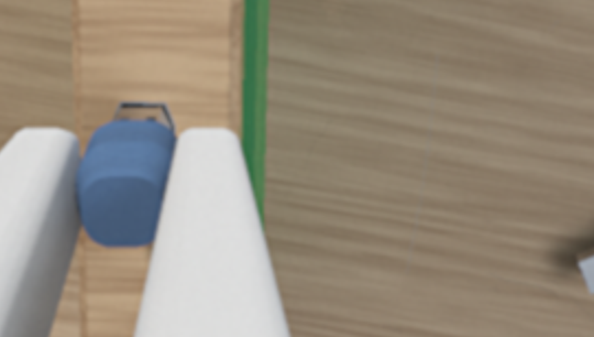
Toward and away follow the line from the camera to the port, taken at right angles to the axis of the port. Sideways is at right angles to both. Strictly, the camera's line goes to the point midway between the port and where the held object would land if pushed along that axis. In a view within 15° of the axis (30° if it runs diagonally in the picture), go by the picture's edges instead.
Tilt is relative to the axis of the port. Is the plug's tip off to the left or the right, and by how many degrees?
The left, 3°

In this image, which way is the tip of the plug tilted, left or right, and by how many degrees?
Left, 3 degrees
